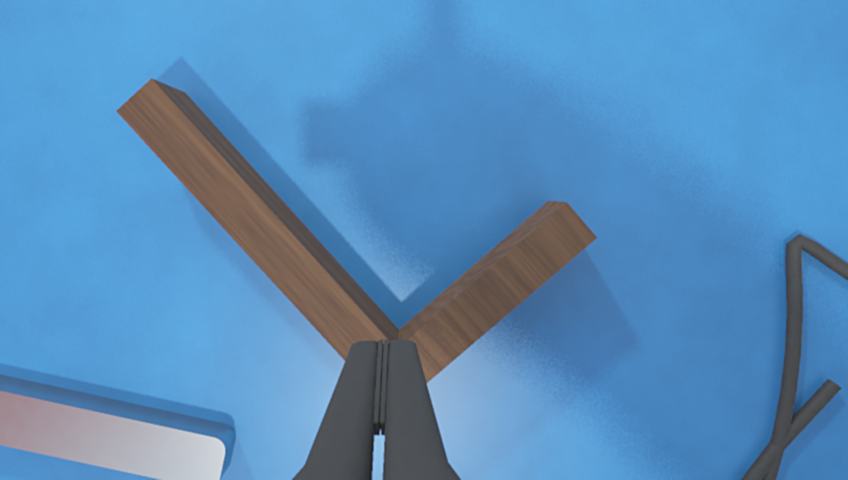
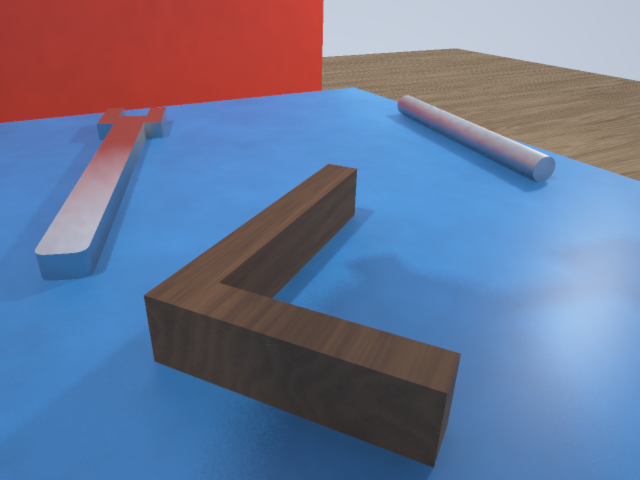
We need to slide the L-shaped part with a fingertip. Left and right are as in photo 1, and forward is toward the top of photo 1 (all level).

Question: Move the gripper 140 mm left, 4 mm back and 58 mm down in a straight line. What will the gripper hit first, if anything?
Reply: Nothing
